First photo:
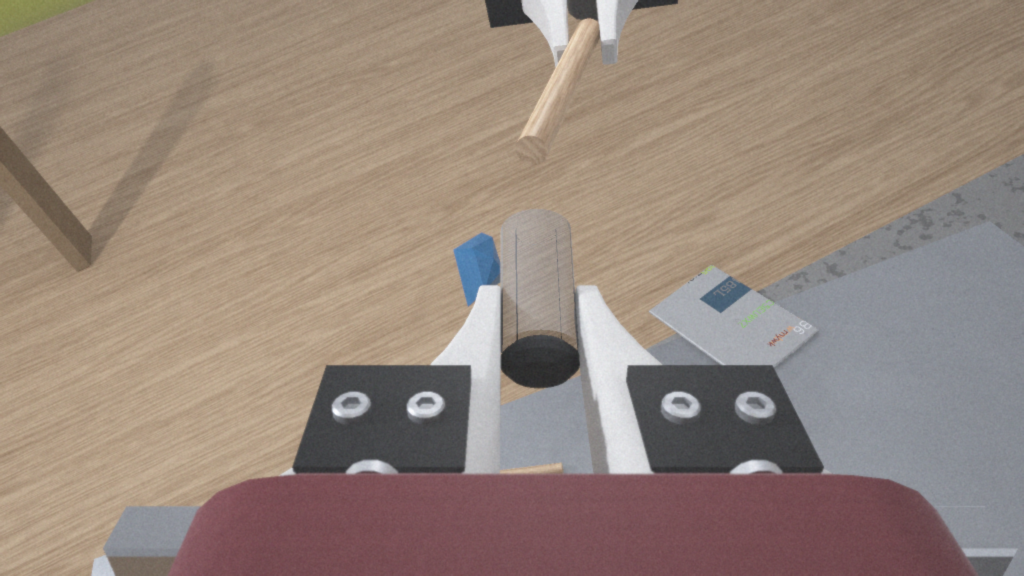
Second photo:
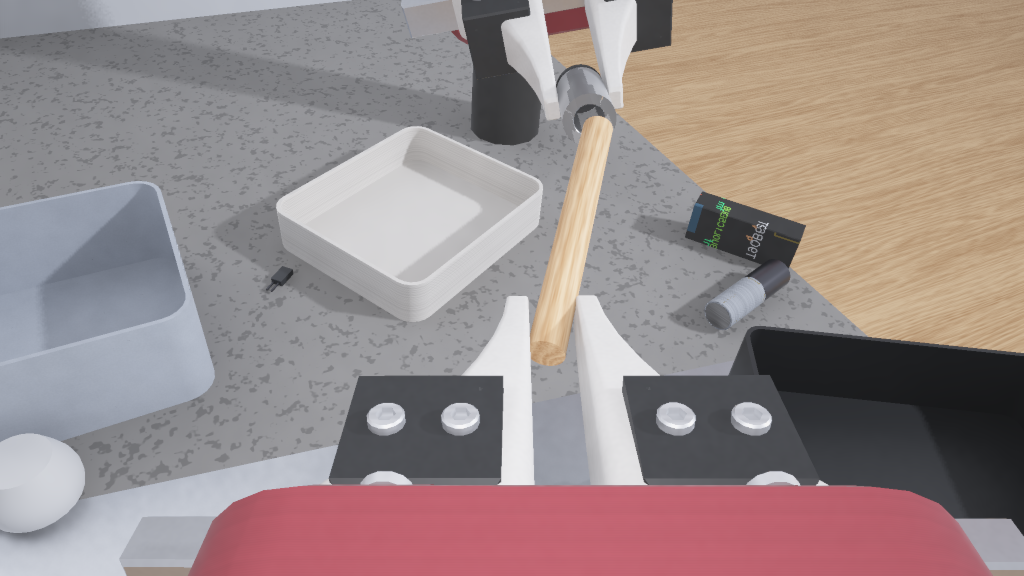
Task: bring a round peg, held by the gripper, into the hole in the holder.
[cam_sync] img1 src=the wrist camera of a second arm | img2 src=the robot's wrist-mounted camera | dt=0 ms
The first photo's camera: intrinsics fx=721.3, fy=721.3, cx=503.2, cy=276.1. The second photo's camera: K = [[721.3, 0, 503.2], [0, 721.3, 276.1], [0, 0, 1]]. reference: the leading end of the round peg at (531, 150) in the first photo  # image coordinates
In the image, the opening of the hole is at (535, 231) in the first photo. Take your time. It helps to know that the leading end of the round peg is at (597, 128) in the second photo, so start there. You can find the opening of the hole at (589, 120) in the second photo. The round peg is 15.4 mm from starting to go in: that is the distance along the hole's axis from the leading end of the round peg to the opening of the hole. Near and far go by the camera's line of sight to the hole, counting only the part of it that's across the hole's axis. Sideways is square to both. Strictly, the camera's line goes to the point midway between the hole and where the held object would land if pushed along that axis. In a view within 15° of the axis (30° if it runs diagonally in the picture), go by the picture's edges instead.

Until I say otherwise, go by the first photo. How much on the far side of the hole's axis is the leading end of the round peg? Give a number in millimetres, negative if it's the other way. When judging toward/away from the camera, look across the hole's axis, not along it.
-3.3
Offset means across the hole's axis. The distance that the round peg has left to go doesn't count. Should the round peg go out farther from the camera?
Yes
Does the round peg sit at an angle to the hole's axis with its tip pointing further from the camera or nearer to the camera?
Nearer
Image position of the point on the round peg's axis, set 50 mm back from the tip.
(584, 40)
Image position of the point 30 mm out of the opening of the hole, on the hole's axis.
(531, 106)
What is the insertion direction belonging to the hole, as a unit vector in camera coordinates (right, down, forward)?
[0.00, 0.83, -0.56]
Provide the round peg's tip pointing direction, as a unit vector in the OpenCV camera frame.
[-0.27, 0.62, -0.73]
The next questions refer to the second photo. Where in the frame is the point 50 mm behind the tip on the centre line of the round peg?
(552, 323)
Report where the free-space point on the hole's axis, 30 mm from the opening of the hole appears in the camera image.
(606, 172)
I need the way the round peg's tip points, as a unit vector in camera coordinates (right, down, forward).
[0.22, -0.72, 0.65]
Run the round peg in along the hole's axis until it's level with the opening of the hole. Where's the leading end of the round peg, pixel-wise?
(589, 105)
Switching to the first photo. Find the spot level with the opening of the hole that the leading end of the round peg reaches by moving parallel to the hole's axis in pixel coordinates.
(533, 219)
